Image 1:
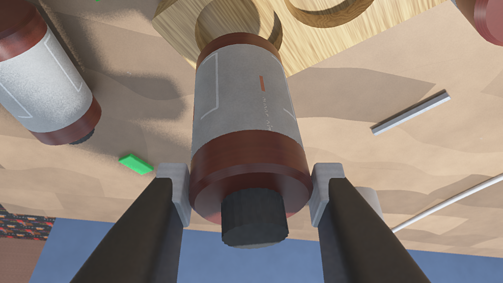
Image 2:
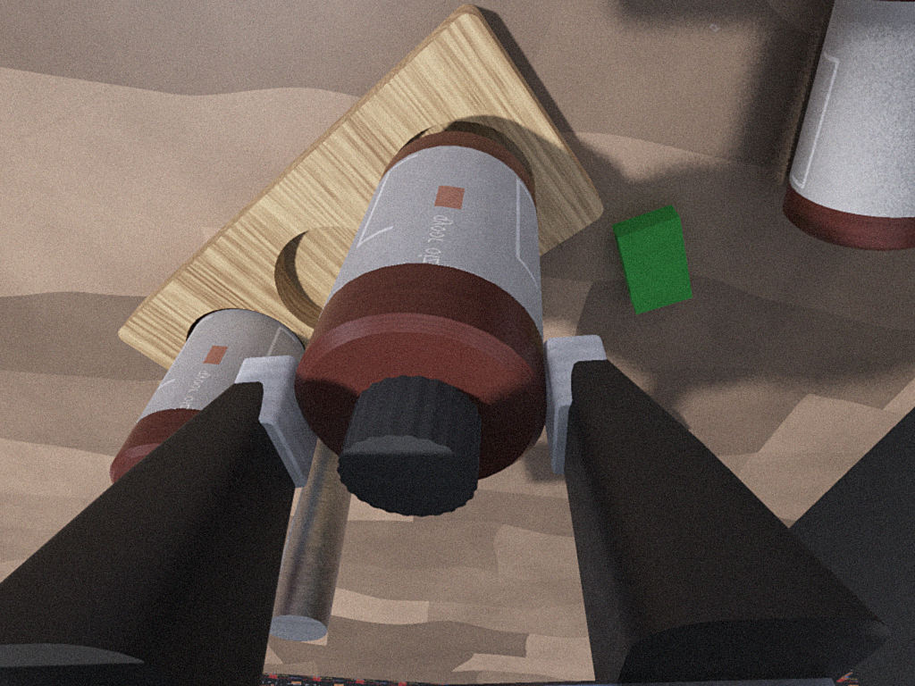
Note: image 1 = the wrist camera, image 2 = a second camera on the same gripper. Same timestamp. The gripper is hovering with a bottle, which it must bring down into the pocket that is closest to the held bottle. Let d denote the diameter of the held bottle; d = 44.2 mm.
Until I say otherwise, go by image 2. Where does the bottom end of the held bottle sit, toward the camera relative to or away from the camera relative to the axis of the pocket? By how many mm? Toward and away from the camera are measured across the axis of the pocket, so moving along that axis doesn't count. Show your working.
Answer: Image 2: leading end at (456, 208), pocket at (460, 199)
Image 1: leading end at (239, 69), pocket at (238, 37)
Let g be the gap along the axis, d the offset away from image 2's camera, and s the offset to the right in image 2
s ≈ -1.0 mm
In image 2 it looks 2.4 mm out along the axis: 0.42 g + 0.91 d + 0.01 s = 2.4
In image 1 it looks 15.5 mm out along the axis: 0.54 g - 0.84 d - 0.02 s = 15.5
Solving: g = 19.1 mm, d = -6.2 mm
Answer: 6.2 mm toward
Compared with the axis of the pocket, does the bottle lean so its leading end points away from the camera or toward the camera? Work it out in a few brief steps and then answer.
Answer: Leading end at (456, 208)
50 mm back along its center line: (435, 321)
If it were straight, that would be at (455, 315)
The difference has a component of 6.4 px away from the camera
At about 3.8 px/mm, that's 6.4 / 3.8 = 1.7 mm
Its back end leans asin(1.7 / 50) = 2° that way, so its leading end points toward the camera
Answer: toward
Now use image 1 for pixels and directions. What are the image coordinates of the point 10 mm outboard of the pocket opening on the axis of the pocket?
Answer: (238, 48)
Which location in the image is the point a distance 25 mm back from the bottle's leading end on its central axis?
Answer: (242, 102)
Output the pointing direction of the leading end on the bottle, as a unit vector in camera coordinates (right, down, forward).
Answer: [-0.09, -0.77, 0.63]
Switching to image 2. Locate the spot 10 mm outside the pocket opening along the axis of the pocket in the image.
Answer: (460, 213)
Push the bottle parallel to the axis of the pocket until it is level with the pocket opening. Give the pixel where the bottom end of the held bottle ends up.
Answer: (456, 180)
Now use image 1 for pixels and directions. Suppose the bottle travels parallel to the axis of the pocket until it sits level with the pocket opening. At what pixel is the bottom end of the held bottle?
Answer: (240, 47)
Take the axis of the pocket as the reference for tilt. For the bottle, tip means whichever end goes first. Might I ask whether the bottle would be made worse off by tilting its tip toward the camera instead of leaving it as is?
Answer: No
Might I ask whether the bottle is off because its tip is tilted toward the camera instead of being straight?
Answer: No
